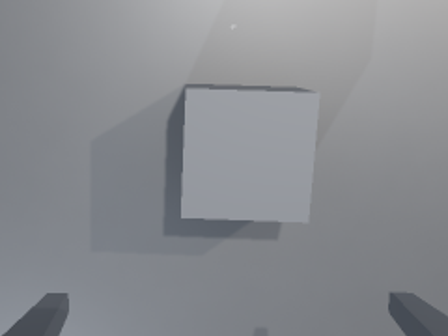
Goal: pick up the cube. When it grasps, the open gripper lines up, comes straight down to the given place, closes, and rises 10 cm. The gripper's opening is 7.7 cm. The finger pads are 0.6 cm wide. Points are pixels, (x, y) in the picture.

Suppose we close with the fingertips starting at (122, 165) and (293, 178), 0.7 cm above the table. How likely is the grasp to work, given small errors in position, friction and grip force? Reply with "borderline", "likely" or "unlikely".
borderline
